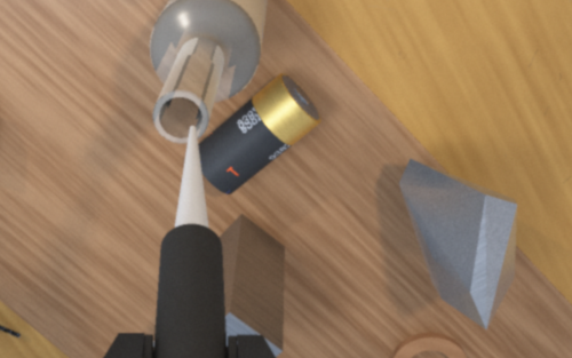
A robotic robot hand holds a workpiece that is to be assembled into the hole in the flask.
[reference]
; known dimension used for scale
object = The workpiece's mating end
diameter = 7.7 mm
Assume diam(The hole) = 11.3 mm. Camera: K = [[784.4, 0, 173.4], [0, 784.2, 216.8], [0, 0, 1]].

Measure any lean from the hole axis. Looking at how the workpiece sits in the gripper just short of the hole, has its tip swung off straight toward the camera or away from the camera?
Its tip has swung 3.8° toward the camera.
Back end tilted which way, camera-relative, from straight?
Away from the camera.
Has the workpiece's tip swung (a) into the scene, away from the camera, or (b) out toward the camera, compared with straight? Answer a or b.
b
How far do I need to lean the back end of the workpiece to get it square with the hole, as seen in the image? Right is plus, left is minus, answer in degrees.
-7.5°
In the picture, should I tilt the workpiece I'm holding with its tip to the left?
No
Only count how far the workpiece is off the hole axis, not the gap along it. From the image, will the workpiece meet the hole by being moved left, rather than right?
Yes
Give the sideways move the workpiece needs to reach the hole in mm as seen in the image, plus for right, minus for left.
-3.8 mm
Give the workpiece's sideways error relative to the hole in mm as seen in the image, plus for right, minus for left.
+3.8 mm
